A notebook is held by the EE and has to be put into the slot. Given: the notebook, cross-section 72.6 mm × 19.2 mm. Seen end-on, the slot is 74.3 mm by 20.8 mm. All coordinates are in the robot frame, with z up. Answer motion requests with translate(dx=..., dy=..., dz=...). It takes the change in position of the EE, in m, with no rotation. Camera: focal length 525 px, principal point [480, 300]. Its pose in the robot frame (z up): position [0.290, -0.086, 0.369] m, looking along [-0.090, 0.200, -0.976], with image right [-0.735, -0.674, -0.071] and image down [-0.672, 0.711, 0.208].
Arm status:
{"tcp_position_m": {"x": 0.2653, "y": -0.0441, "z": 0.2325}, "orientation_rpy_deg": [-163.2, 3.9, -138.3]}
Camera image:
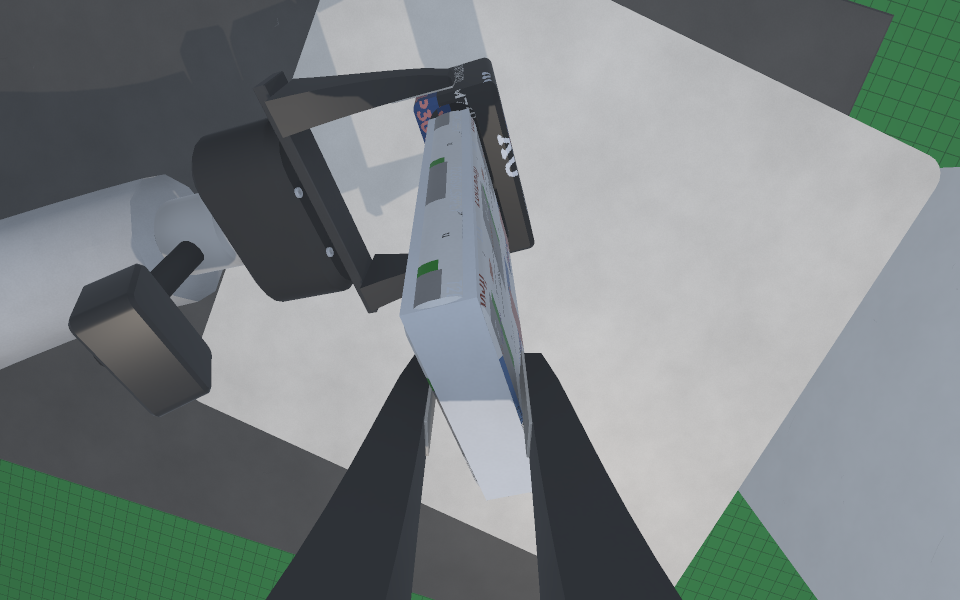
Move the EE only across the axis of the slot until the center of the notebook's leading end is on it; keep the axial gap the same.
translate(dx=0.0000, dy=0.0000, dz=0.0000)
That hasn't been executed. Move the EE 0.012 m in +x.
translate(dx=0.0120, dy=0.0000, dz=0.0000)
